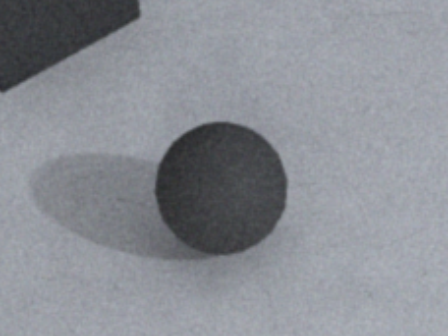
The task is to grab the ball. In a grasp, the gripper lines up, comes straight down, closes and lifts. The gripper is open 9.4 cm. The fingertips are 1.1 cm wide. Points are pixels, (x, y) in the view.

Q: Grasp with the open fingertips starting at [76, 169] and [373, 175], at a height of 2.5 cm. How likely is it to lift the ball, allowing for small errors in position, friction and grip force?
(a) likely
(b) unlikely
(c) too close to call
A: a
